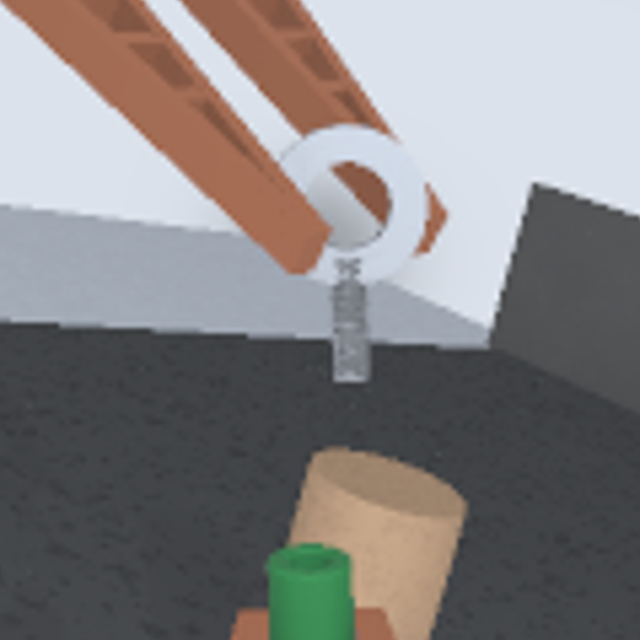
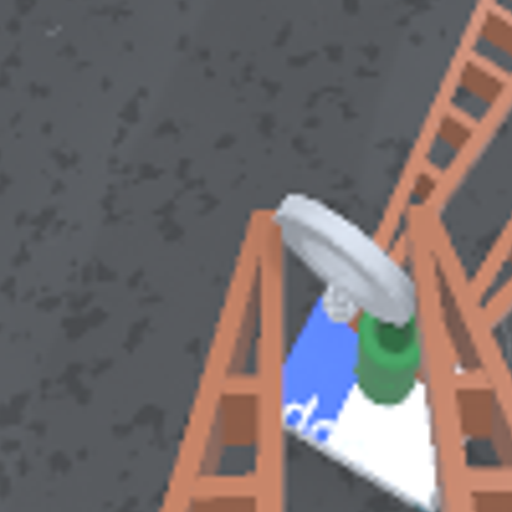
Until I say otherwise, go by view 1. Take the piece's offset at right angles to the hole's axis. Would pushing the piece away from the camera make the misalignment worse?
Yes
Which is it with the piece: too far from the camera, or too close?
Too far from the camera, 5.3 mm.
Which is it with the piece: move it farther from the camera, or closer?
Move it closer to the camera, 5.3 mm.
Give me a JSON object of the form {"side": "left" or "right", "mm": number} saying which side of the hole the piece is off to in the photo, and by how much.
{"side": "right", "mm": 4.7}
